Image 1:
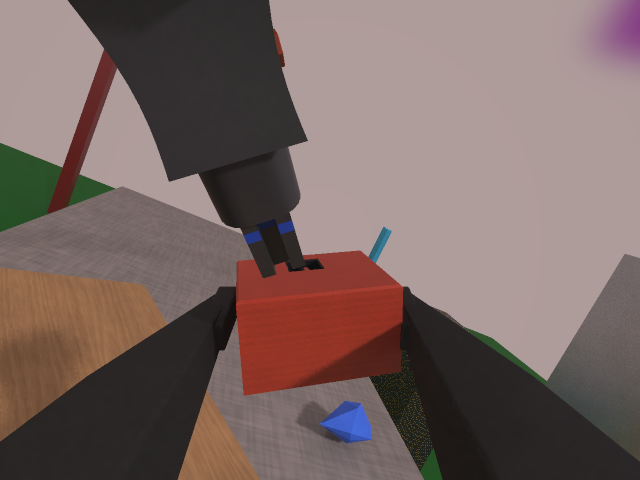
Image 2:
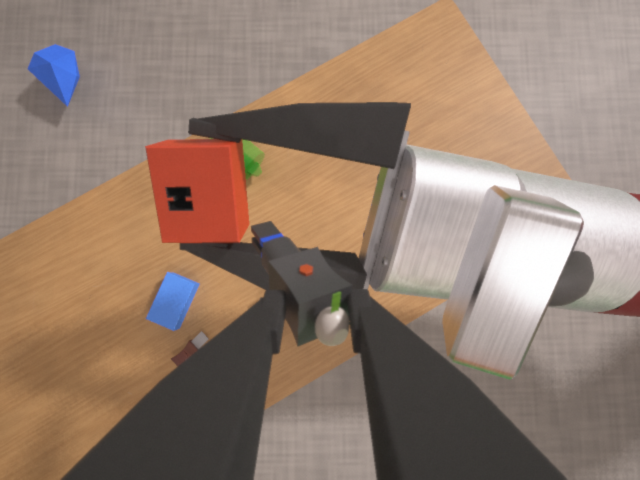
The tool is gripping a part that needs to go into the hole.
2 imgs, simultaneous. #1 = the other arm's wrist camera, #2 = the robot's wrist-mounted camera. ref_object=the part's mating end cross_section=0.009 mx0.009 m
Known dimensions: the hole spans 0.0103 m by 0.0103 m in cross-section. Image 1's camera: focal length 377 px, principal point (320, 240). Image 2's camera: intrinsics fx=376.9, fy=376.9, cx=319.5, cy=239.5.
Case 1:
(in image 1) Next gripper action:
Tilt the part's back end 11° to the right and 32° further from the camera, pivoting on its tip. Move the part 0.0059 m to the right and 0.0391 m further from the camera. Then guide it straight in.
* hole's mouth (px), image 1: (304, 264)
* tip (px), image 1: (280, 257)
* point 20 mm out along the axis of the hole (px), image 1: (301, 203)
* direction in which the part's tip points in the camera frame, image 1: [0.16, 0.67, 0.72]
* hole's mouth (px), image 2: (179, 199)
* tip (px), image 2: (260, 231)
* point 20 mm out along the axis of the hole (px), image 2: (162, 211)
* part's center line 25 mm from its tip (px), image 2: (286, 265)
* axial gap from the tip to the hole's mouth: 0.0146 m
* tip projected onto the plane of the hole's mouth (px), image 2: (265, 220)
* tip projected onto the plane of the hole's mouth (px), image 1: (284, 320)
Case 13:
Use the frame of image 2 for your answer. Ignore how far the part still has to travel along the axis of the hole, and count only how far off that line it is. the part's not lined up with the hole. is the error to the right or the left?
to the right
